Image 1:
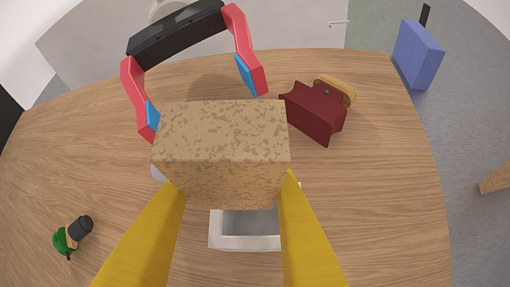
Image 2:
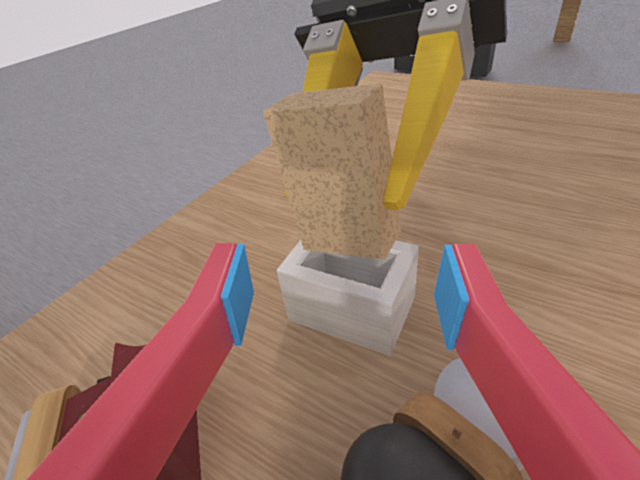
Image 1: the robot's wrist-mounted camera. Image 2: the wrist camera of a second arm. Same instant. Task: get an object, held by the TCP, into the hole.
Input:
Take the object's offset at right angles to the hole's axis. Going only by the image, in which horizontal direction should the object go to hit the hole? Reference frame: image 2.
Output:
Leftward
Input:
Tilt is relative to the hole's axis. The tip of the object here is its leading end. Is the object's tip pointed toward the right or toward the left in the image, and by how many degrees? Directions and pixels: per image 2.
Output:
Toward the right, 7°
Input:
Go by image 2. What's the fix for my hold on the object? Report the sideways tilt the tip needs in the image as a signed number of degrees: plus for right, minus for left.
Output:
-7°
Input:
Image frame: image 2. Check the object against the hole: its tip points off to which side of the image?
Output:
Right
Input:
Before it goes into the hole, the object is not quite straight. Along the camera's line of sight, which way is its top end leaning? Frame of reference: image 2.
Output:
Away from the camera
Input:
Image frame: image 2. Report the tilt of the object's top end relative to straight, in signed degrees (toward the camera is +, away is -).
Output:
-7°
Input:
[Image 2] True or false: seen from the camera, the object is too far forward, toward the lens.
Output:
True
